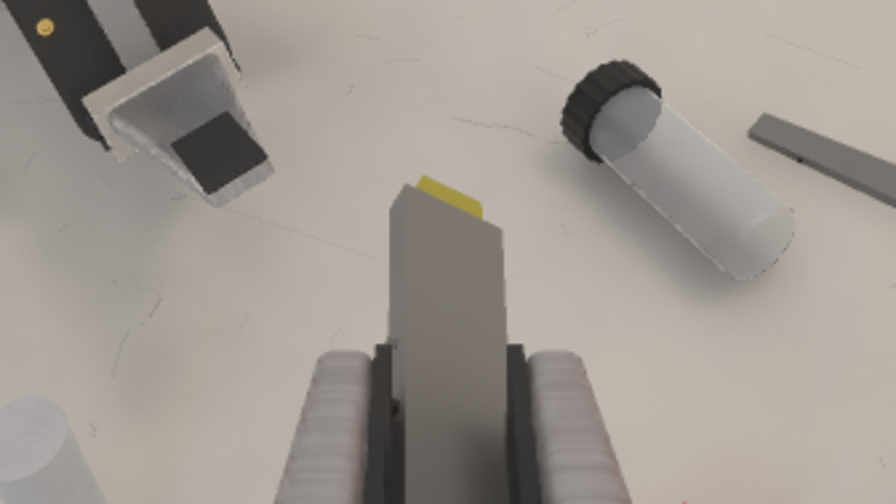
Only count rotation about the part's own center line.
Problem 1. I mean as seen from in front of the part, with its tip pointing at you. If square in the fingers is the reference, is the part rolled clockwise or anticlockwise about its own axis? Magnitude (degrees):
29° anticlockwise
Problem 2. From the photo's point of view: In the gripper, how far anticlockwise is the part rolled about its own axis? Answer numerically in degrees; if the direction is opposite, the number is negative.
-29
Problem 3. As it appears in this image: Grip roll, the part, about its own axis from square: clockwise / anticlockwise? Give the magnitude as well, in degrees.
29° clockwise
